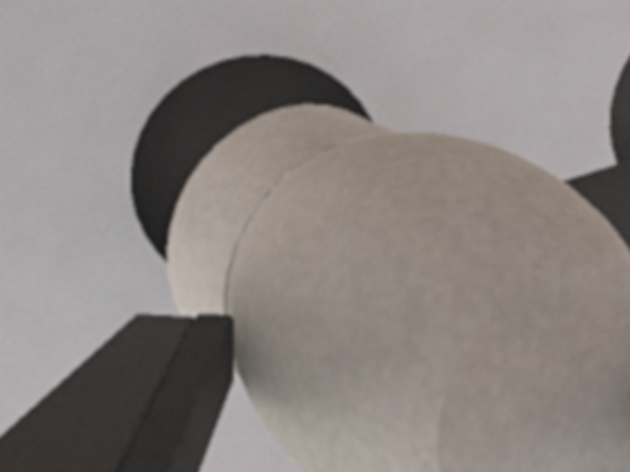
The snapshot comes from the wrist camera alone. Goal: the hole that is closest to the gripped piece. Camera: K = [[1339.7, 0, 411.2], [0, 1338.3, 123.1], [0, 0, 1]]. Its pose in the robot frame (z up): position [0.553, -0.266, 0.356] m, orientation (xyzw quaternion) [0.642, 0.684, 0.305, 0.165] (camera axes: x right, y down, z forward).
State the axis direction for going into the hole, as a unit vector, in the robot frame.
[0.40, 0.00, -0.92]
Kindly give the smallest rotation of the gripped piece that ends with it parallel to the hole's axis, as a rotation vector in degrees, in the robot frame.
[19, 1, 8]
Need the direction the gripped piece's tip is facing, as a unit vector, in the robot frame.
[0.39, -0.36, -0.85]
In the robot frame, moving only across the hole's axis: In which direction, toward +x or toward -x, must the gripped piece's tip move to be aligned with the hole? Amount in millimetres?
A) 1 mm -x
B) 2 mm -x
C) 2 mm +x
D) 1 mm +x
A
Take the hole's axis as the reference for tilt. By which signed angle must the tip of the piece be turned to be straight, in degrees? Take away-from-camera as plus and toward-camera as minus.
+6.0°
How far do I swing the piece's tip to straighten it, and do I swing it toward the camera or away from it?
6.0°, away from the camera
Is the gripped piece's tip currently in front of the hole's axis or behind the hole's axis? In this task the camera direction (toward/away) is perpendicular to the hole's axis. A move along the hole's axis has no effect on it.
behind
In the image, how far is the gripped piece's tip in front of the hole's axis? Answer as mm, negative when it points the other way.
-2
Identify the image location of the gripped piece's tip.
[289, 234]
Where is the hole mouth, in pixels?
[259, 178]
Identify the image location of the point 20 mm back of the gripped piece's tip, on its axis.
[432, 325]
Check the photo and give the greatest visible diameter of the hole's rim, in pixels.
255
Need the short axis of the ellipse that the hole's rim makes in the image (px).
239
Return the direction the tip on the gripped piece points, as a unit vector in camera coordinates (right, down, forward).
[-0.54, -0.23, 0.81]
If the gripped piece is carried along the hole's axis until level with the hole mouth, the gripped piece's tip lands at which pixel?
[275, 191]
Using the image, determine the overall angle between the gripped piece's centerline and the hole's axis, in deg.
21.0
